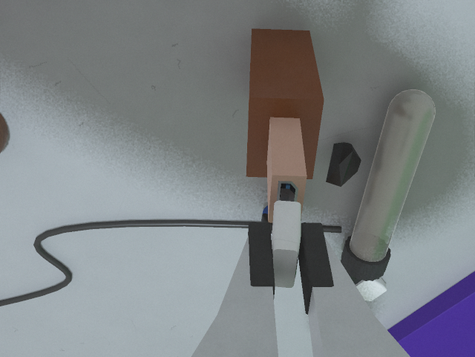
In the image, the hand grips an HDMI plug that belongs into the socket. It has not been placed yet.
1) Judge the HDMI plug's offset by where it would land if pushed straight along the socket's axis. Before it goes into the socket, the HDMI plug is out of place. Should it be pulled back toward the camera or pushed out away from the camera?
Pulled back

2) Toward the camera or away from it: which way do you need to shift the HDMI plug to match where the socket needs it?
Toward

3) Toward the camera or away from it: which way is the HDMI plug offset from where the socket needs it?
Away

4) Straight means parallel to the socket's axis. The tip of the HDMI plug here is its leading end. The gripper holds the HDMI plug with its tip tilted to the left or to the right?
The tip is tilted to the right.

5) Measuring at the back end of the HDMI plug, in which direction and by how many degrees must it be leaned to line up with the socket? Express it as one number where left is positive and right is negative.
-4°

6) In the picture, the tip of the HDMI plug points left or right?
right
